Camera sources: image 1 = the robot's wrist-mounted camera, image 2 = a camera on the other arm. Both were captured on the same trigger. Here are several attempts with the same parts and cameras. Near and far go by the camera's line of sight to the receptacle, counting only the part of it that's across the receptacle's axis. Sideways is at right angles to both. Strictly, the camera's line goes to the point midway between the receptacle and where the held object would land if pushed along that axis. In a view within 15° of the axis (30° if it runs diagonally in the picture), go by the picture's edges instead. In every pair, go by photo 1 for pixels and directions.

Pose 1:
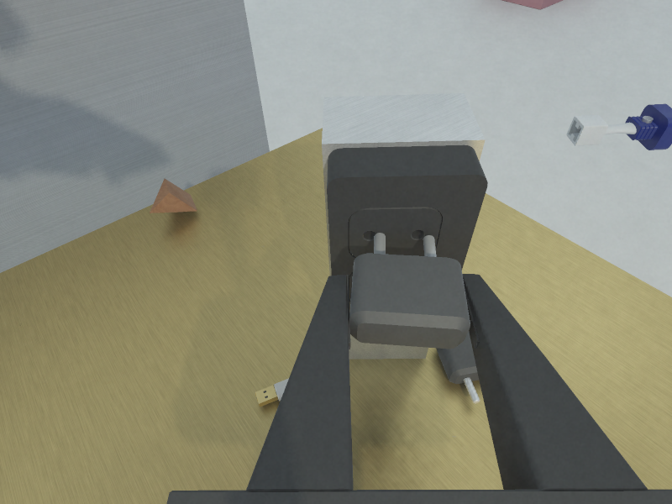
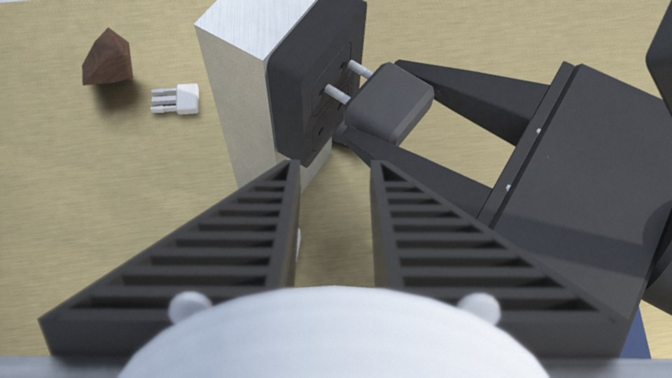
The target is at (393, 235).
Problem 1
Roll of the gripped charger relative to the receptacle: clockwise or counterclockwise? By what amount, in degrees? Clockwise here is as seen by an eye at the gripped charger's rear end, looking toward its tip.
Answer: 1 degree clockwise
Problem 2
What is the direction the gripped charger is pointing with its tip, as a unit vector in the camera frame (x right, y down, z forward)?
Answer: [0.09, -0.74, 0.67]

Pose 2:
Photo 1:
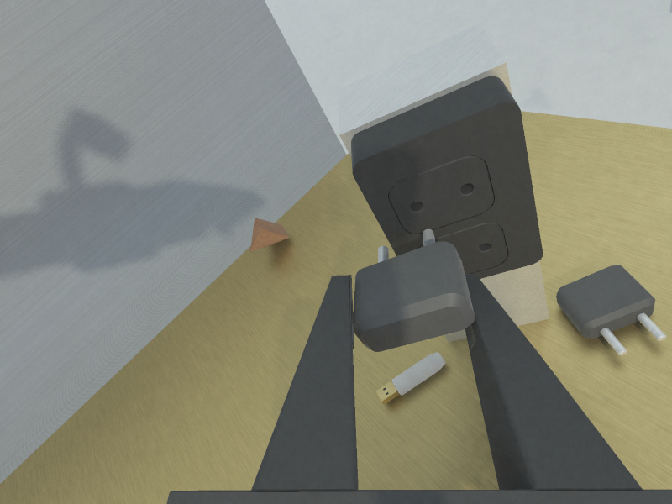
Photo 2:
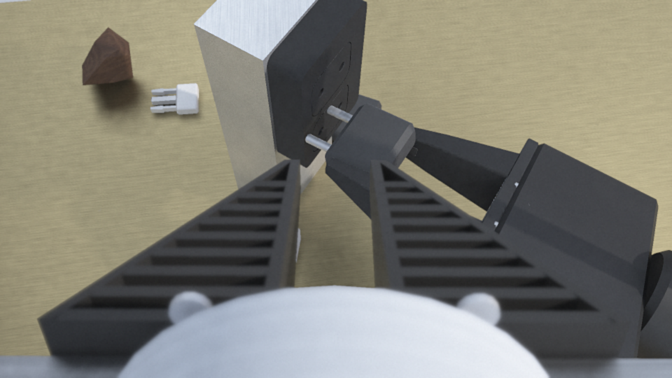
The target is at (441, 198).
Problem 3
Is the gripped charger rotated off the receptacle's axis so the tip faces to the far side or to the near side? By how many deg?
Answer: 7 degrees to the far side
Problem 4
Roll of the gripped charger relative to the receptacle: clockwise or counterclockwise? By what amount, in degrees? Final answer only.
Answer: 4 degrees counterclockwise
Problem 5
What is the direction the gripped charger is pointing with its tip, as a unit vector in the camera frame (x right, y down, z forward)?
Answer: [0.08, -0.65, 0.75]

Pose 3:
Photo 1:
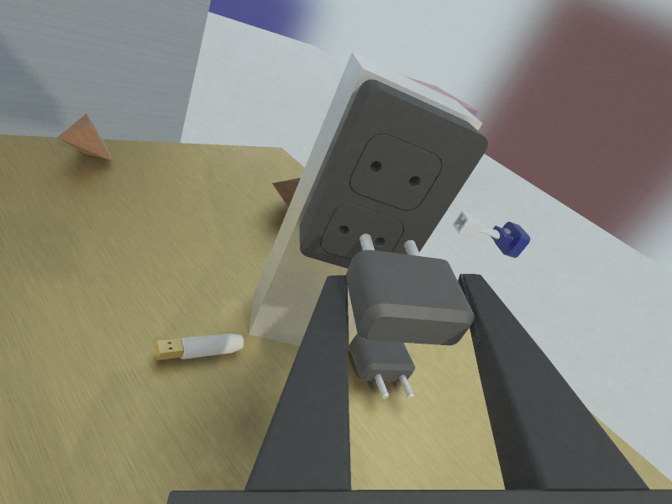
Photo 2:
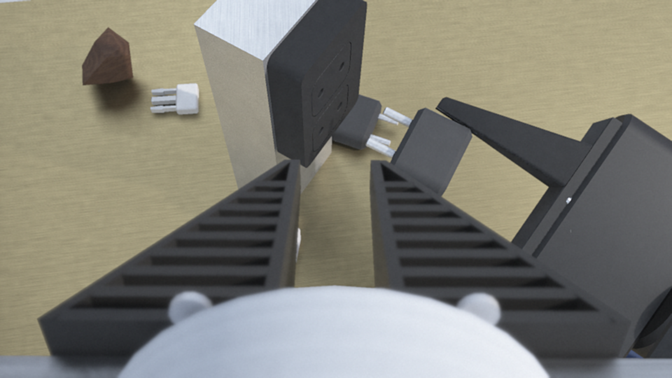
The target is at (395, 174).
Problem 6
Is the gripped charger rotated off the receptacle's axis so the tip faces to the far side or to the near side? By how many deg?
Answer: 7 degrees to the near side
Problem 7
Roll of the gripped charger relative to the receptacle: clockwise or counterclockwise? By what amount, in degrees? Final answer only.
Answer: 9 degrees counterclockwise
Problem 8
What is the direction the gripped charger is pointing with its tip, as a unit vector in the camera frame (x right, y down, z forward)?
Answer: [-0.12, -0.67, 0.73]

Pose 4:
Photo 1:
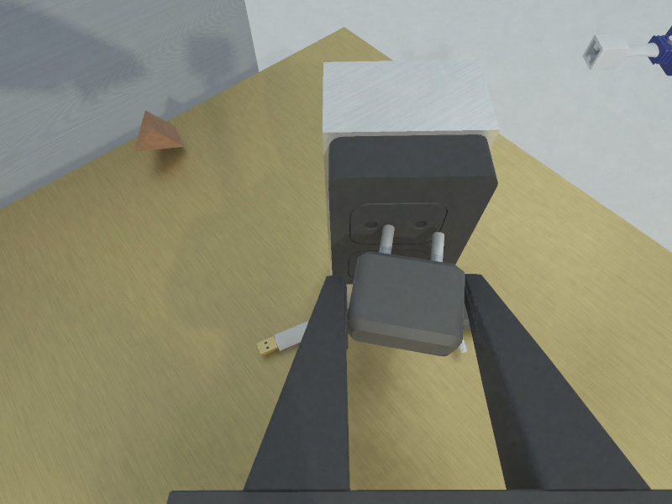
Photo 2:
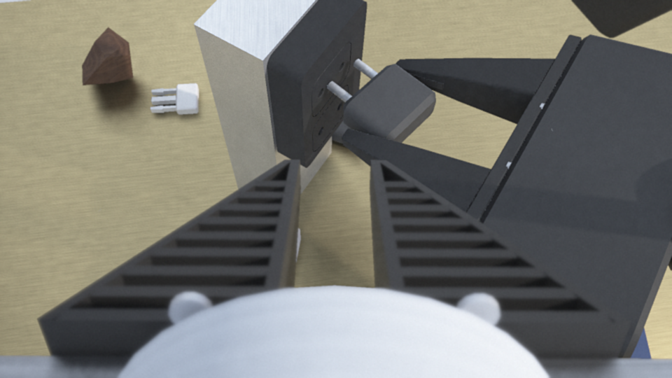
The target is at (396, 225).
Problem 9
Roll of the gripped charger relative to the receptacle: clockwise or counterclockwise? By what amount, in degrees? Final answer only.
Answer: 0 degrees
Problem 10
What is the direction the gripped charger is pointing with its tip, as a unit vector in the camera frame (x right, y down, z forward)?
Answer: [0.19, -0.86, 0.47]

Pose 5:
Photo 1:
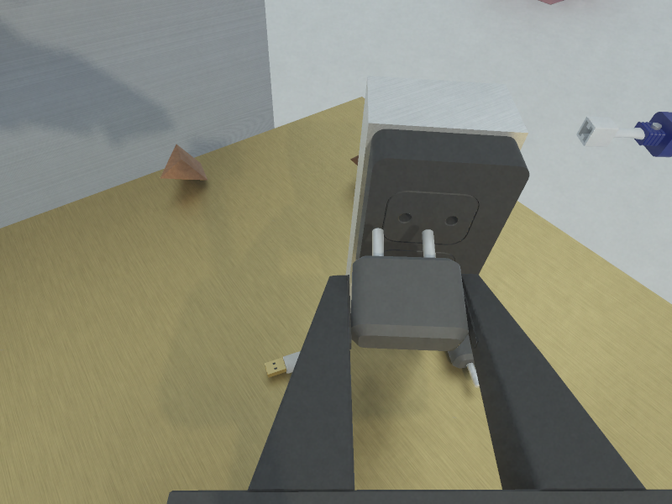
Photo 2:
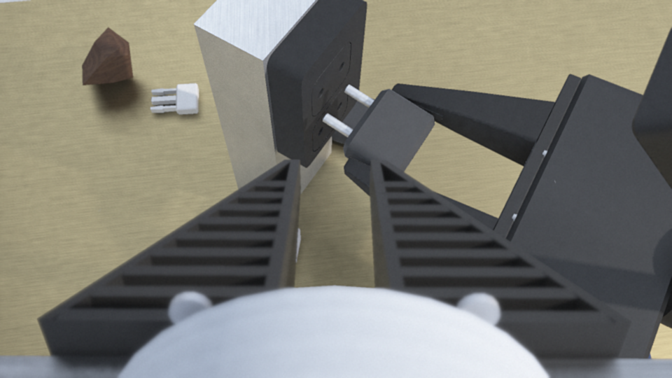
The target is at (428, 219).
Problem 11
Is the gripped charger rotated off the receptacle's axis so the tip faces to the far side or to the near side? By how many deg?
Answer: 8 degrees to the near side
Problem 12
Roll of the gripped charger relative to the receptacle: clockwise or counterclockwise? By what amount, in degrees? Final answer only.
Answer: 3 degrees counterclockwise
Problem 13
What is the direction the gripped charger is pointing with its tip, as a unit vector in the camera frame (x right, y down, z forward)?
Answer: [0.05, -0.85, 0.52]
